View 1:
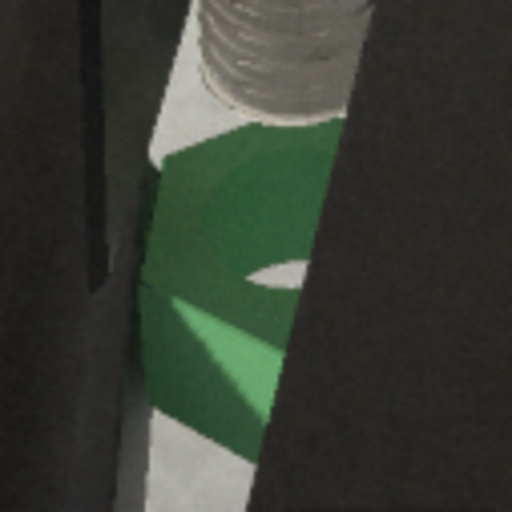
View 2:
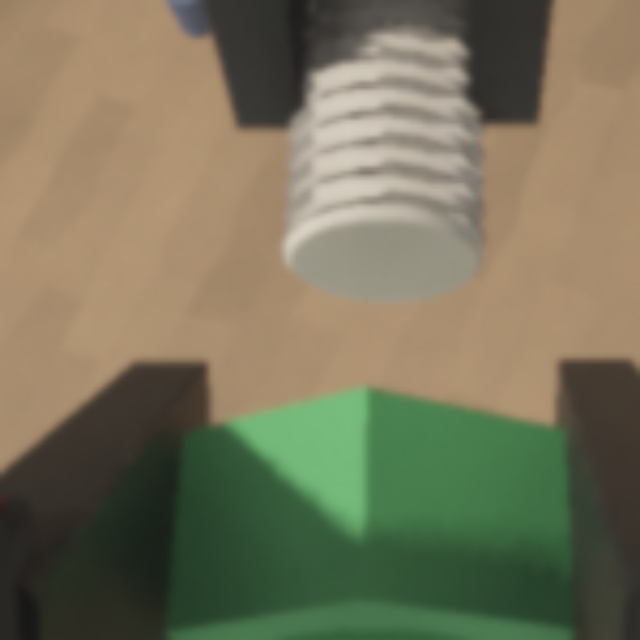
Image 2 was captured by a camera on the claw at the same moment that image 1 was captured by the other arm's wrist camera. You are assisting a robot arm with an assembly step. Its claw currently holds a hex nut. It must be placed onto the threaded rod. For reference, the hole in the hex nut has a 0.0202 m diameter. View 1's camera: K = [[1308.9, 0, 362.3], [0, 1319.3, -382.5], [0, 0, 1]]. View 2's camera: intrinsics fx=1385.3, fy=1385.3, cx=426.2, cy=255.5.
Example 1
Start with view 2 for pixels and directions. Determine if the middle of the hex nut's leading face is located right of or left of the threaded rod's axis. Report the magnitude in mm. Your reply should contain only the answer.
0.0 mm

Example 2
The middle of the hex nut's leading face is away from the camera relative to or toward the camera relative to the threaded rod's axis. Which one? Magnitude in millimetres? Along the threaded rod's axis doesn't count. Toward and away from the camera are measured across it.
0.0 mm

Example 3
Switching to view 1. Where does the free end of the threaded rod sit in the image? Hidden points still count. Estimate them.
(293, 63)

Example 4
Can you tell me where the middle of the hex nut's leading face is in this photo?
(295, 213)

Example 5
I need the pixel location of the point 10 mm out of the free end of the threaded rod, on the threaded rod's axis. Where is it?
(294, 139)

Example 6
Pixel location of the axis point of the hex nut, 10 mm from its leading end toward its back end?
(297, 284)

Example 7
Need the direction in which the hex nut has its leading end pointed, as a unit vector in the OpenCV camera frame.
[0.00, -0.94, -0.33]

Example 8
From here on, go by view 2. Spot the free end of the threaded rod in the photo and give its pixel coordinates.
(384, 263)

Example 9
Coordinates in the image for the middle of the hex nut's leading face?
(379, 465)

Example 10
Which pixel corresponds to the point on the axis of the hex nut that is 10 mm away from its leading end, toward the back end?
(377, 575)

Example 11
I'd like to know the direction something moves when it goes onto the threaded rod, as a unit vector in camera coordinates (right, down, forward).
[0.01, -0.89, 0.45]

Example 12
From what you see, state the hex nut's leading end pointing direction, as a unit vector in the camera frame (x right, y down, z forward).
[0.00, -0.88, 0.48]

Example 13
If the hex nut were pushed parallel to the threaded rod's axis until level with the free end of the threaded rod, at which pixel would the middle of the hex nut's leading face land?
(384, 263)

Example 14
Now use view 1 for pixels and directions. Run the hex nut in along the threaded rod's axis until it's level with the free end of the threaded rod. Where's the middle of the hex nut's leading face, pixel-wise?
(293, 63)
